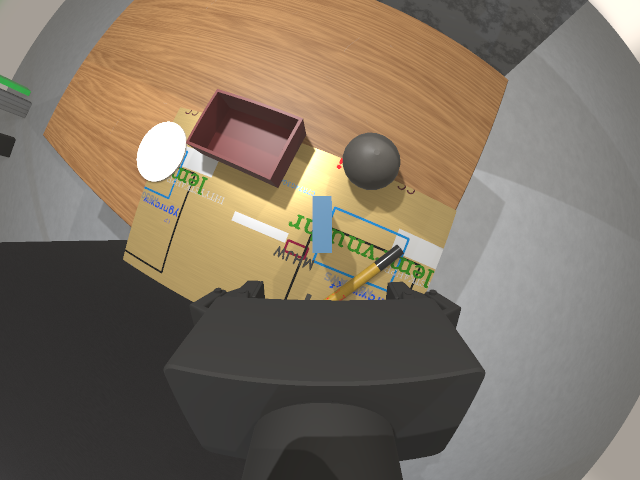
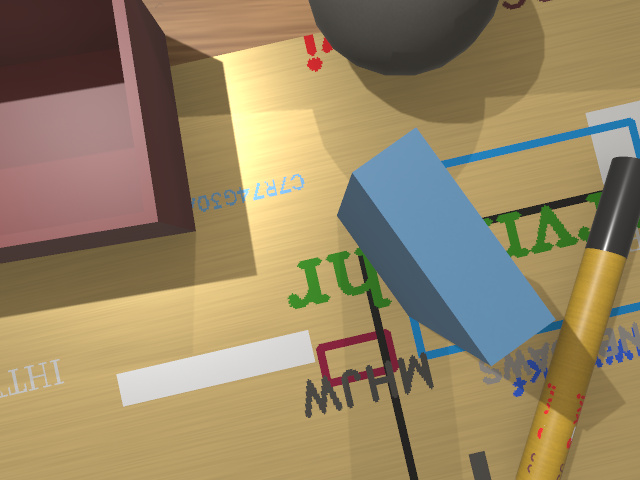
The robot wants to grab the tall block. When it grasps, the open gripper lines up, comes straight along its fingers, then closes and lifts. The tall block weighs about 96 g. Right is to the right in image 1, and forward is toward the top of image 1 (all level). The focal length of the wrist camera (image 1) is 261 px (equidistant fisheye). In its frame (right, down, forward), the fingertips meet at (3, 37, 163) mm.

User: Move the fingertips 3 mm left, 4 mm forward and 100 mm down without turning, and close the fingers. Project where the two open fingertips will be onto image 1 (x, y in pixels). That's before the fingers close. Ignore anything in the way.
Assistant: (284, 270) and (361, 271)

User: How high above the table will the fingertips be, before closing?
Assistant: 91 mm

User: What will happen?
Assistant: The fingers miss it, and close on air.

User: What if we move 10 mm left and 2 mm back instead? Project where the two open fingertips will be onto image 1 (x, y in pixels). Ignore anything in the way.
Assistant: (250, 297) and (370, 300)

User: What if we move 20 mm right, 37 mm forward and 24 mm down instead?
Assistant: (298, 238) and (405, 239)
